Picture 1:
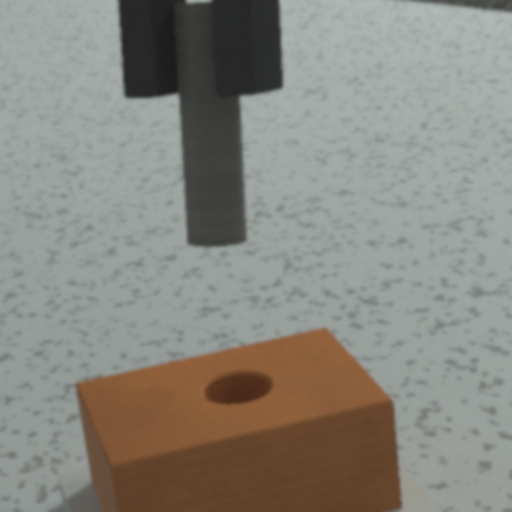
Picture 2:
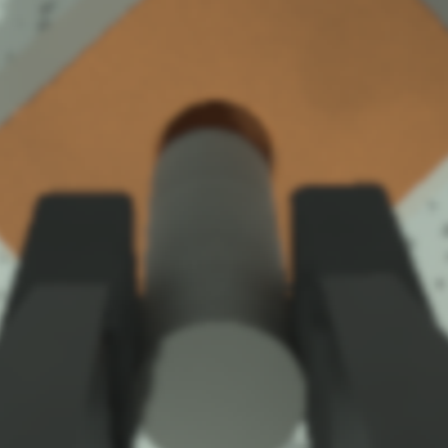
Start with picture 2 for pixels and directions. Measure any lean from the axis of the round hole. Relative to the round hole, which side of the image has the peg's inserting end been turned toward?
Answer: Left

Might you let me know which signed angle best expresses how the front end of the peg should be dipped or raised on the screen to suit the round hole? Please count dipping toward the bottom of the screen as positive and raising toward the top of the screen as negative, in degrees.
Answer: +11°

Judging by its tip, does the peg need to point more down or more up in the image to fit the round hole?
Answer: down
